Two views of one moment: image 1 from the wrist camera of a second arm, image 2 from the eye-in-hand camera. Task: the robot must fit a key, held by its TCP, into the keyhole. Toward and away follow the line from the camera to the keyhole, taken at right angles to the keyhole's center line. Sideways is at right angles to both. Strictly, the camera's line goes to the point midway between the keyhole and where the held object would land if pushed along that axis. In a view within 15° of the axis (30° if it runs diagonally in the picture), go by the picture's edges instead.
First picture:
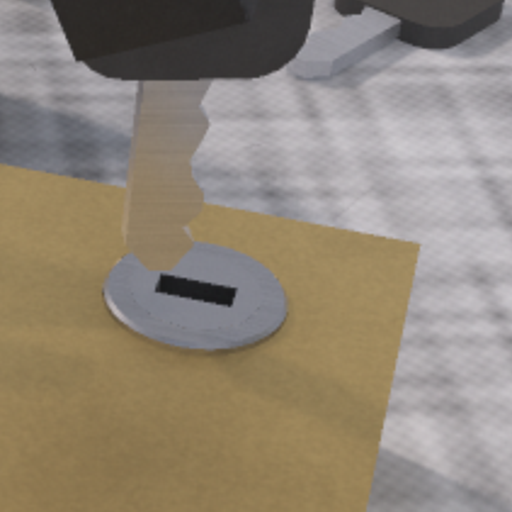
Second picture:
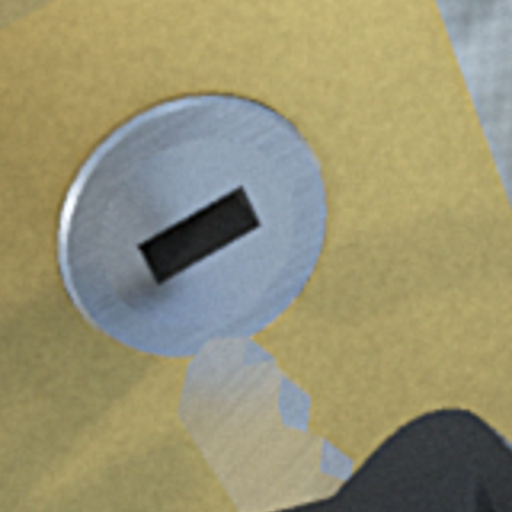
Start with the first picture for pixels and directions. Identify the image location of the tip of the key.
(157, 263)

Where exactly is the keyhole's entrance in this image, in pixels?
(195, 290)

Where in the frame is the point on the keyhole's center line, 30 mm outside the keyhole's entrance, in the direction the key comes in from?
(234, 20)

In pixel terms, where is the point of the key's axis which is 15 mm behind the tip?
(174, 127)

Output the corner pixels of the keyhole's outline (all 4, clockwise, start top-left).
(160, 273), (237, 289), (231, 307), (153, 292)

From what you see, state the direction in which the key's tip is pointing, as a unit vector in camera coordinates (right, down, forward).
[-0.02, 0.79, 0.61]

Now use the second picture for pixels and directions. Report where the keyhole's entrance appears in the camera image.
(199, 235)

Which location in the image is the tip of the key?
(213, 361)

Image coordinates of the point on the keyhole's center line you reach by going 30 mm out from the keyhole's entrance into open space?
(385, 470)

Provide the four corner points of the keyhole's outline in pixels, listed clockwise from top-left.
(136, 245), (241, 184), (261, 225), (158, 285)

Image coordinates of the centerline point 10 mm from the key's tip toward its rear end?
(267, 437)

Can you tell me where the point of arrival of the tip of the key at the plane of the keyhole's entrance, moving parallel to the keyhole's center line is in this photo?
(184, 321)

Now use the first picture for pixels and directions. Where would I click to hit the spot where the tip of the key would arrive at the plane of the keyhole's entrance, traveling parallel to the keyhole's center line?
(150, 311)

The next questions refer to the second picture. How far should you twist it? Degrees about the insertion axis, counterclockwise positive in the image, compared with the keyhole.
-21

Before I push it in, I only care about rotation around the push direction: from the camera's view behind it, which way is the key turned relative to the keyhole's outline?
Counterclockwise

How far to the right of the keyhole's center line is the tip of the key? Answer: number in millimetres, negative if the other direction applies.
-4

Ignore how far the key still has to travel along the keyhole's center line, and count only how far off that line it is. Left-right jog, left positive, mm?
-4 mm

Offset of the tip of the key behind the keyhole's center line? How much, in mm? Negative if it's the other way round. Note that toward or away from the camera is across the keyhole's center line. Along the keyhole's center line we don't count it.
5

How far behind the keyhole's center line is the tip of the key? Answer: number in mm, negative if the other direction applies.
5

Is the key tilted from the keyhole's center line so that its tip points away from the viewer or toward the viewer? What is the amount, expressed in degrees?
1° away
